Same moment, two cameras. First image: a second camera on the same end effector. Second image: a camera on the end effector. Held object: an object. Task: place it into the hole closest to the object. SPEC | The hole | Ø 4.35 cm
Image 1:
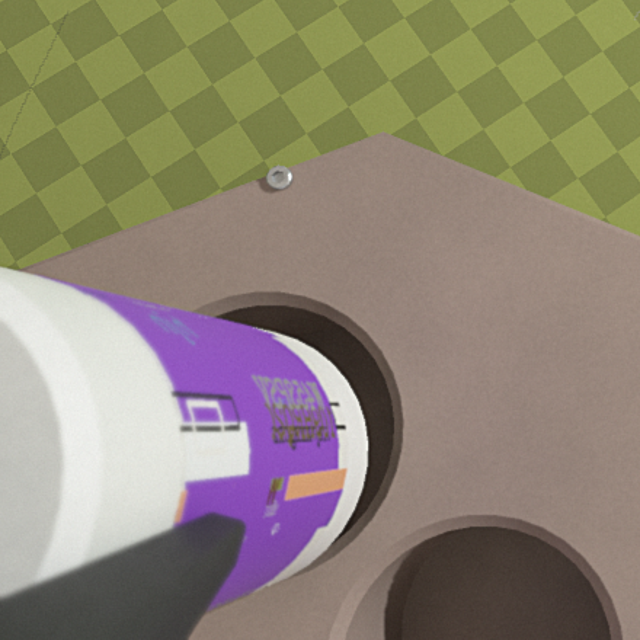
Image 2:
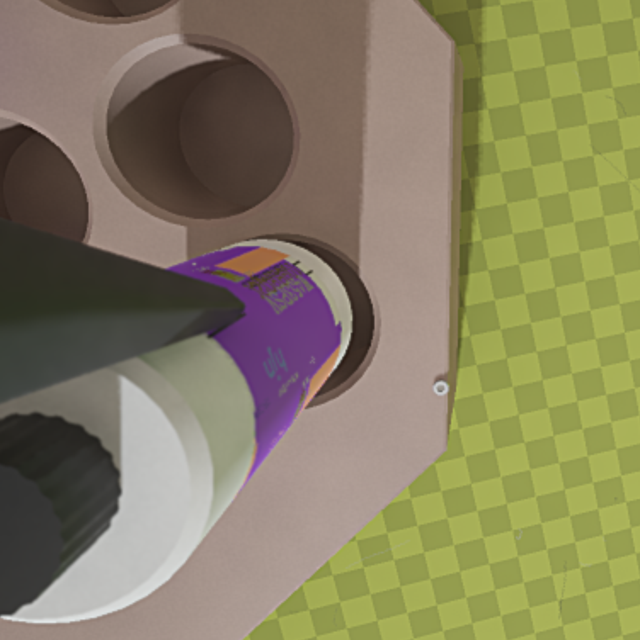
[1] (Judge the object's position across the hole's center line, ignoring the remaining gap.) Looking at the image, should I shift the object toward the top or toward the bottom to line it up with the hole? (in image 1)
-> Shift it toward the top of the image.

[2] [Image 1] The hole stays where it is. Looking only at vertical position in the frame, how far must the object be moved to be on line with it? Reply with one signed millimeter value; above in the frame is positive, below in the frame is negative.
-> +4 mm

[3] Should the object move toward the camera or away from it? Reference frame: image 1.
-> toward

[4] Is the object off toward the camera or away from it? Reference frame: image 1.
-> away
